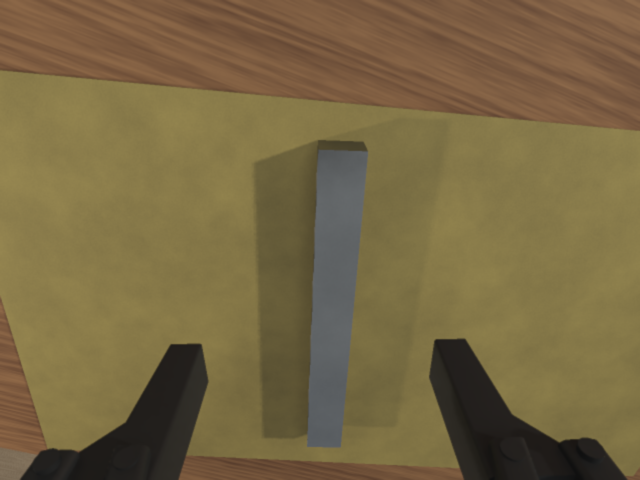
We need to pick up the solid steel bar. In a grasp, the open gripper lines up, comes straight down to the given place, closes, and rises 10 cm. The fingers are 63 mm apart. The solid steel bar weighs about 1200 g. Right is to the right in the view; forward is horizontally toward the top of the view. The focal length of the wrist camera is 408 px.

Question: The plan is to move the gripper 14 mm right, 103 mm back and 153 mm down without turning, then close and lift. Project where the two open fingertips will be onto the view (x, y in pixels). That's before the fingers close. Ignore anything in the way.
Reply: [292, 318] and [379, 317]

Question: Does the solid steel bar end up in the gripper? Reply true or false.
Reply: true
